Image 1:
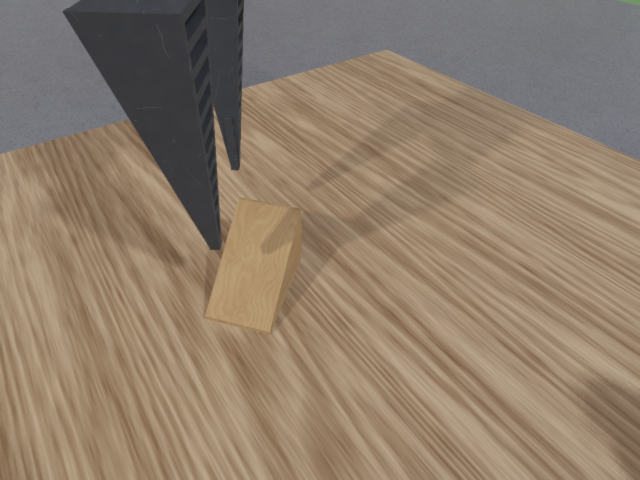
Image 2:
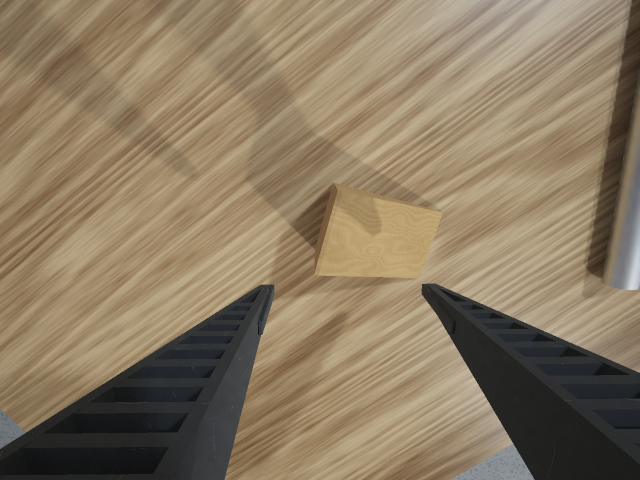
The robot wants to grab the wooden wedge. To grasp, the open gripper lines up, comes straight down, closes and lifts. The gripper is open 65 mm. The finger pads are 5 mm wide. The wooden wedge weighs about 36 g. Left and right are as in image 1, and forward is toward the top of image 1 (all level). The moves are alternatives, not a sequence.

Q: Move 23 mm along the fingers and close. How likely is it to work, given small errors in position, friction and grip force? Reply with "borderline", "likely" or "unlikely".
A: unlikely

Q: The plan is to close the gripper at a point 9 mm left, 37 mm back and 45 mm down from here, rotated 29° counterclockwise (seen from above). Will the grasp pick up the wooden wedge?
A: No.

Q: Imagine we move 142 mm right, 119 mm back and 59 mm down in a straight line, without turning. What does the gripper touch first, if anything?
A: The wooden wedge

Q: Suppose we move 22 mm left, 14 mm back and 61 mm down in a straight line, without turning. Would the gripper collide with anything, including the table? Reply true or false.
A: true
